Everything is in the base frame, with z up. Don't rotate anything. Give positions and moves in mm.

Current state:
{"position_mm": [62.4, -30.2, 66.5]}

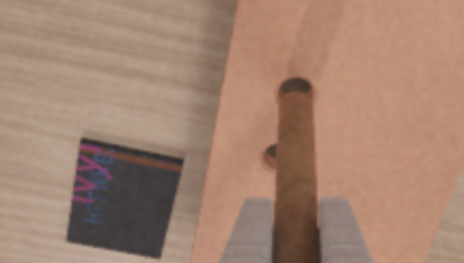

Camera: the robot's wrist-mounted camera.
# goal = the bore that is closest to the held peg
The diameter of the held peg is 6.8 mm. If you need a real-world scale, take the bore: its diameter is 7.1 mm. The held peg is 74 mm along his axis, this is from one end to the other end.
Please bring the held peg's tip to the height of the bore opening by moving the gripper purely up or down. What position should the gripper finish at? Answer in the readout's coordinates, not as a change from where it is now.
[62.4, -30.2, 62.4]
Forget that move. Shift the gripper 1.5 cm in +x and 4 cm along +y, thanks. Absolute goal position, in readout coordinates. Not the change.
[77.4, 9.8, 66.5]
